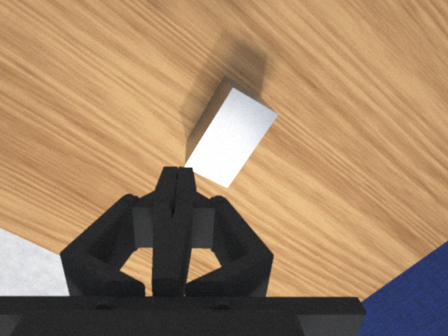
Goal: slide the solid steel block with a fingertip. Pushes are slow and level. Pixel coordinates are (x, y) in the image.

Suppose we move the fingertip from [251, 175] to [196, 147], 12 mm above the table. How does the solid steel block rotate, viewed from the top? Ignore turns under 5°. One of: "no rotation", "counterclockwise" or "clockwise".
clockwise

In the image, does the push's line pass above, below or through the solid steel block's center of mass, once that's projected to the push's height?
Below it

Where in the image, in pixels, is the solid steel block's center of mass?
[225, 129]

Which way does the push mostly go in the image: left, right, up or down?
left
